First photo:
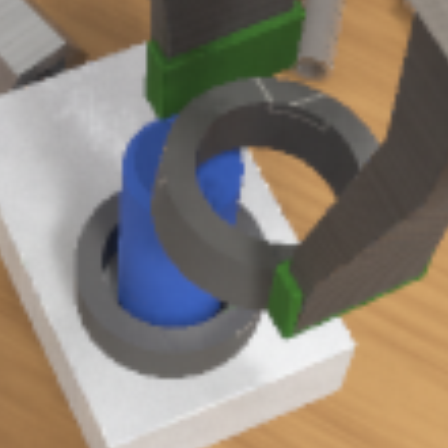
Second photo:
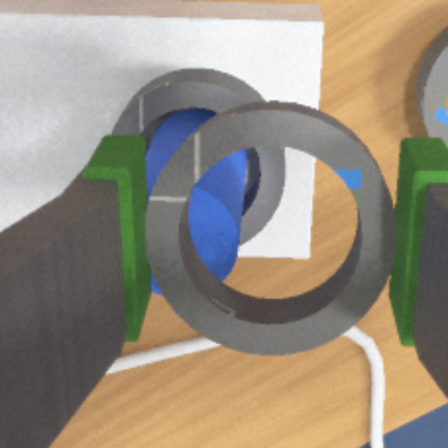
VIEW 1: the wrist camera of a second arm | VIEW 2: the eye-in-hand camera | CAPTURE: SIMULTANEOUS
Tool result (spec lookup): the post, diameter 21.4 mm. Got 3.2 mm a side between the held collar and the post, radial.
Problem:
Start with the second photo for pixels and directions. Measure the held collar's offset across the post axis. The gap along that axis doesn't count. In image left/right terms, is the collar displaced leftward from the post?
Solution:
No
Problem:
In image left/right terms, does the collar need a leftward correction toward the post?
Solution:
Yes
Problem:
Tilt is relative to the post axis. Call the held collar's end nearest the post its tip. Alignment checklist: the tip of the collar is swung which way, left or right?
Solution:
right
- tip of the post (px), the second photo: (176, 247)
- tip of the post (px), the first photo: (183, 161)
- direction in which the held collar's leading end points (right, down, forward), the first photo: [-0.12, 0.64, 0.76]
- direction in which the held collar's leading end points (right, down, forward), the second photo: [0.07, -0.31, 0.95]
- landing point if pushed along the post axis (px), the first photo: (260, 222)
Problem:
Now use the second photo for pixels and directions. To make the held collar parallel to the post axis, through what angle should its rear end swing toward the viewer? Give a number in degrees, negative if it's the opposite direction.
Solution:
-7.8
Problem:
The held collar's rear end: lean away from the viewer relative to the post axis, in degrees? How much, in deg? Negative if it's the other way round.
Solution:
-7.8
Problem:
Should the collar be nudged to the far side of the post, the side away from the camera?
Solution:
Yes
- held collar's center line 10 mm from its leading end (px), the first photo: (274, 182)
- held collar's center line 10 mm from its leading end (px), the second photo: (270, 232)
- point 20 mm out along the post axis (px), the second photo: (163, 298)
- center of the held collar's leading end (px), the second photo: (272, 218)
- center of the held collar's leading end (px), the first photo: (262, 214)
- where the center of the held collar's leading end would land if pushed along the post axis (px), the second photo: (272, 212)
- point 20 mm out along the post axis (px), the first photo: (189, 101)
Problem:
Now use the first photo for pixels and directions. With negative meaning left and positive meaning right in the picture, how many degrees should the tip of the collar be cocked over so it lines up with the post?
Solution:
5.7°
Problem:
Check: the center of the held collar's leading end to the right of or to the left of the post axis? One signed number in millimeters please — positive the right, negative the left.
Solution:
+14.7
